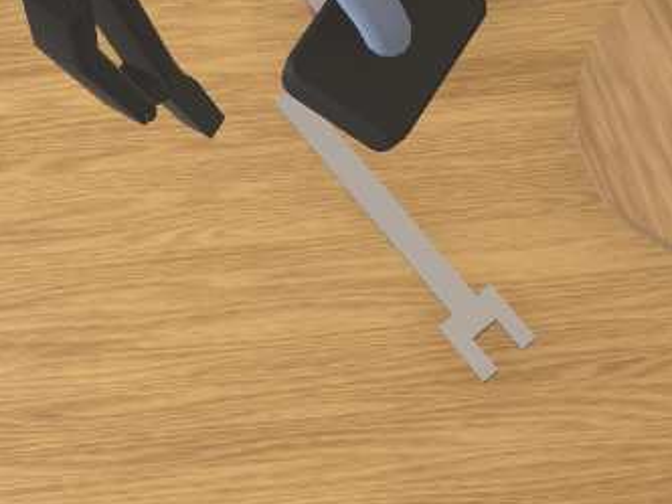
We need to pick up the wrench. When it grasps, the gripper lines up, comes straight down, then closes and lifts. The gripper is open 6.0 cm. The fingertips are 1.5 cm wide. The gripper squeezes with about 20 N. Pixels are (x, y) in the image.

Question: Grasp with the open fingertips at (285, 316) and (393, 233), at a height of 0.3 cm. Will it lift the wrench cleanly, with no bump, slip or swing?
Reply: No.
